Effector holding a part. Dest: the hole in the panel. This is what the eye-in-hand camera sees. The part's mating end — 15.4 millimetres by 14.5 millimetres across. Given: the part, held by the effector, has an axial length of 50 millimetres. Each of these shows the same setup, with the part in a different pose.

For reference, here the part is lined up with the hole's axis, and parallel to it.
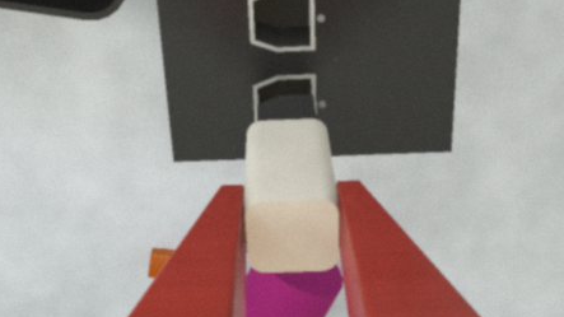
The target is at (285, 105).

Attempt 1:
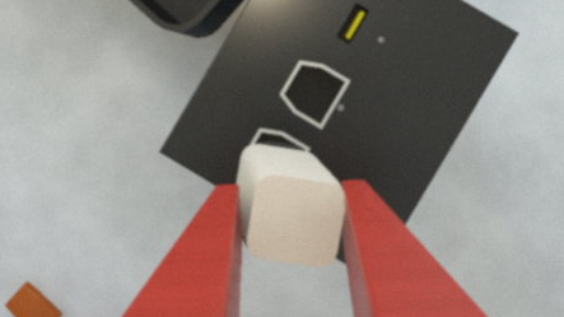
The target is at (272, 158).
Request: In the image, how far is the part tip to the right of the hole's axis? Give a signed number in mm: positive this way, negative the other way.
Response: -0.4
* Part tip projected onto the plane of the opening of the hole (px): (271, 152)
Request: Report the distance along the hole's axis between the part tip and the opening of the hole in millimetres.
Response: Unclear from nearly end-on: probably 29 to 53 mm. A side view would settle it.

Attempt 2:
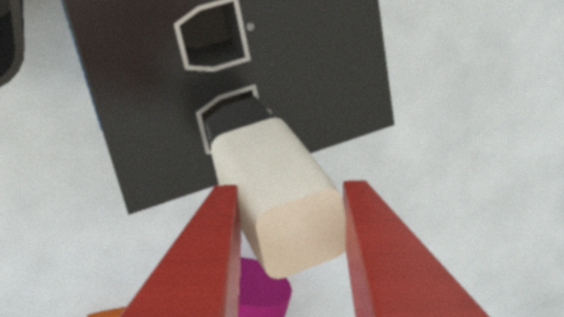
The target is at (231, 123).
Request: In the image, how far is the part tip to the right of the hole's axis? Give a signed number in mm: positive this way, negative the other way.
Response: -0.1
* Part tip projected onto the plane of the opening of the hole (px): (231, 124)
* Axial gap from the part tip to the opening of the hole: 3.5 mm

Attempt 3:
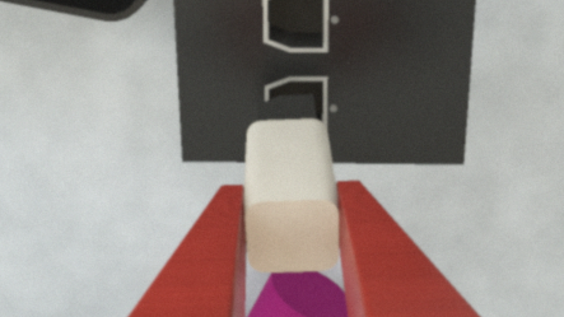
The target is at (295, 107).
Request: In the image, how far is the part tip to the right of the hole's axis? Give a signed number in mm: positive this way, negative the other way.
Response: -2.5
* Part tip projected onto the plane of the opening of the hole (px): (286, 108)
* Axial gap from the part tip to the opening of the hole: 9.1 mm

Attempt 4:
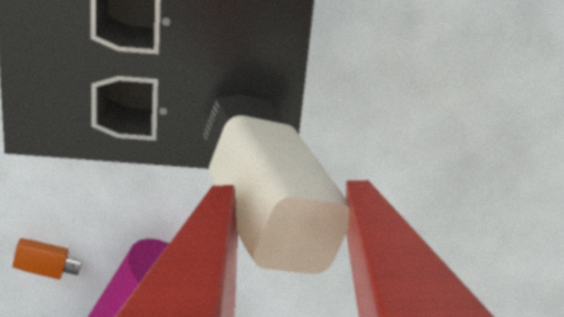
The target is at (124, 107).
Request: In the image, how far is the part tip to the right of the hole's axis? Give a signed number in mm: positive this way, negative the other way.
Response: 28.7
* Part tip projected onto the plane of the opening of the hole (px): (234, 116)
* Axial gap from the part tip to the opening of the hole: 2.9 mm

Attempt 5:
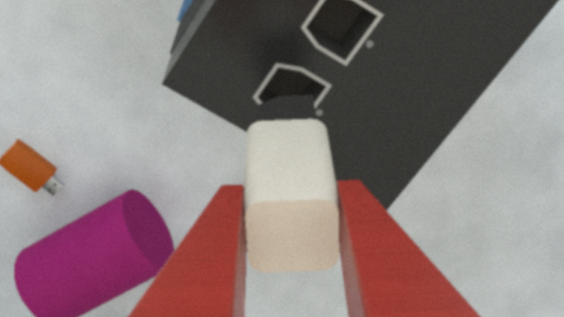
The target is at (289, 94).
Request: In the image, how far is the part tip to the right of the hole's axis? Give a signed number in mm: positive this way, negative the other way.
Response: -1.7
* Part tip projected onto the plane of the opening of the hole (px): (283, 94)
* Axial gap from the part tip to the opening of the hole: 17.7 mm

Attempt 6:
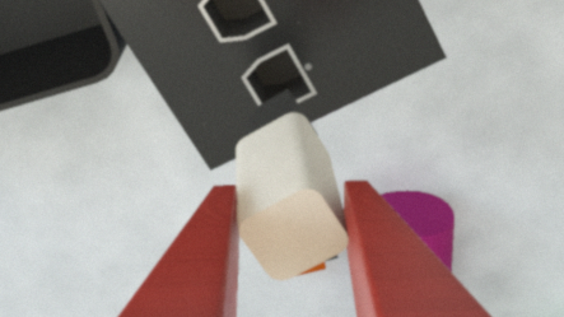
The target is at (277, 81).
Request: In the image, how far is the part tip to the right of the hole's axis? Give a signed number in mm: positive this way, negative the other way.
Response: 0.2
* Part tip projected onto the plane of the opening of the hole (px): (277, 87)
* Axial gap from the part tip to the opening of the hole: 23.7 mm

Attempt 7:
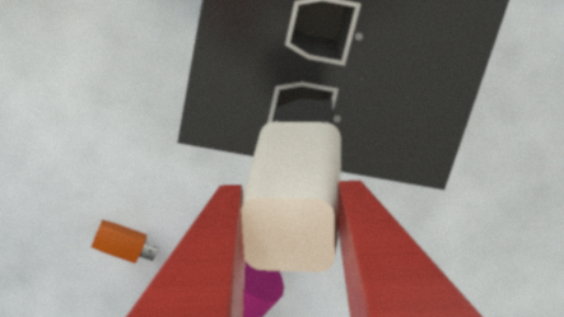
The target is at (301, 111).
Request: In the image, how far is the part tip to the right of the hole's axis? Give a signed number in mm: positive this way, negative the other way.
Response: 0.7
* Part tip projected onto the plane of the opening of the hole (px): (303, 106)
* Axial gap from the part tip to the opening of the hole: 11.6 mm
